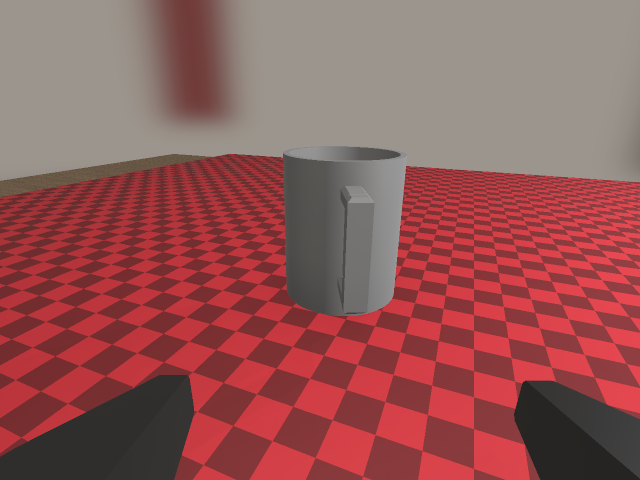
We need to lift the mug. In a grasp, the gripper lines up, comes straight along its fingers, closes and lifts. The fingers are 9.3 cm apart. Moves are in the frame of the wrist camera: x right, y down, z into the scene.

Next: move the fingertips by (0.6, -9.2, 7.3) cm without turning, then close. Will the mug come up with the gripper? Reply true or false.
false

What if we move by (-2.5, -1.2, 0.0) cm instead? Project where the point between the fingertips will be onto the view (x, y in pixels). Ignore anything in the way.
(266, 352)

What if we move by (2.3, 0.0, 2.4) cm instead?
(412, 365)

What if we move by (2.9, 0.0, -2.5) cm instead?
(500, 447)
